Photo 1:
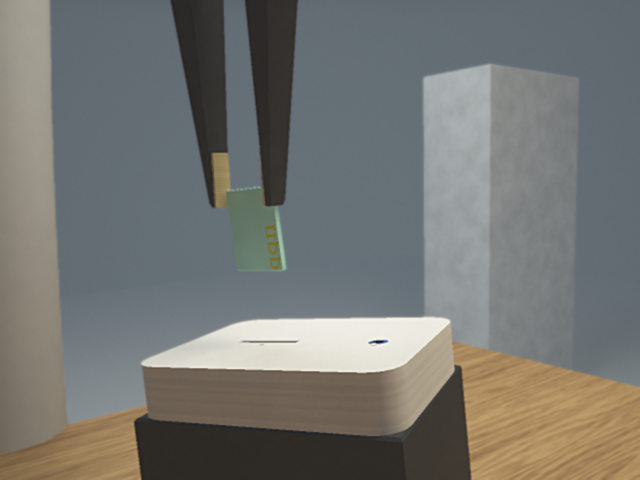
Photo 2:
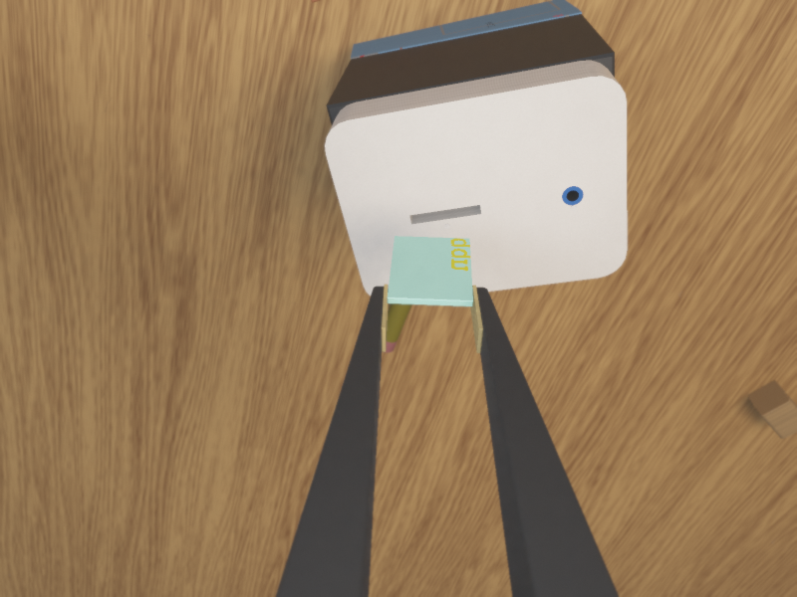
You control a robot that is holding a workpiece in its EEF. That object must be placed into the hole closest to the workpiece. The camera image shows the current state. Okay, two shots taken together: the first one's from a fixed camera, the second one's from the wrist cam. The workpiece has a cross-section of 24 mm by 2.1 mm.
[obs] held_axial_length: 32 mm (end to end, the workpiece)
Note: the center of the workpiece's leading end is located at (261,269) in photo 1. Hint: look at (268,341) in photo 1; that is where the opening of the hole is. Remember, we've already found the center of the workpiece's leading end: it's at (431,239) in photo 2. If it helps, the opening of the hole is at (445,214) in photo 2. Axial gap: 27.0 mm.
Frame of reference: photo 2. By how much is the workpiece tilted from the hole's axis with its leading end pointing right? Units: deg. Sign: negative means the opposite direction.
-1

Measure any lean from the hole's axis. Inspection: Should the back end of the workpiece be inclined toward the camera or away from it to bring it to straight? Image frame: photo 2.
The back end should be inclined 4° toward the camera.

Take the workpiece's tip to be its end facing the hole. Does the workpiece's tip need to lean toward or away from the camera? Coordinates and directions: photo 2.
It needs to lean away from the camera.

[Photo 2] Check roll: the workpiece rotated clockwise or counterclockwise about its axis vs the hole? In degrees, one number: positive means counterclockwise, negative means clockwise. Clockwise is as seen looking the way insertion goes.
-12

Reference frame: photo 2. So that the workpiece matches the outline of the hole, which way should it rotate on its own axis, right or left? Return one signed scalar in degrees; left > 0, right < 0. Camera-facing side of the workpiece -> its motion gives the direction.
+12

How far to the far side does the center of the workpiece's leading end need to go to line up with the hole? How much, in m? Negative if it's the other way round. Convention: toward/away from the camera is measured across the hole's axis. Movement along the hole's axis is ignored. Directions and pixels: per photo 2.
+0.005
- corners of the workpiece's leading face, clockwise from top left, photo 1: (237,270), (241,269), (286,269), (282,270)
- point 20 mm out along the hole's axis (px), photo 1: (262,290)
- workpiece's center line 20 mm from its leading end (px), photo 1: (254,219)
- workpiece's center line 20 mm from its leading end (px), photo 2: (430,276)
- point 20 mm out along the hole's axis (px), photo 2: (444,242)
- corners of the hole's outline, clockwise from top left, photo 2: (409,215), (480,204), (481,214), (411,224)
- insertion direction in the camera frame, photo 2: [0.07, -0.57, 0.82]
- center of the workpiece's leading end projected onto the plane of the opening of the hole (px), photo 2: (434,201)
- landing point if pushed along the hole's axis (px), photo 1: (268,338)

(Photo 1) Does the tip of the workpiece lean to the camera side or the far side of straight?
It leans to the far side, by 3°.

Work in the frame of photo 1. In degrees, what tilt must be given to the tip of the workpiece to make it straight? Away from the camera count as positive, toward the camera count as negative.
-3°

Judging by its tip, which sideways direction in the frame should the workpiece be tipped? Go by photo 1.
Left

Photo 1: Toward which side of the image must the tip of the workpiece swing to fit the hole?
Left
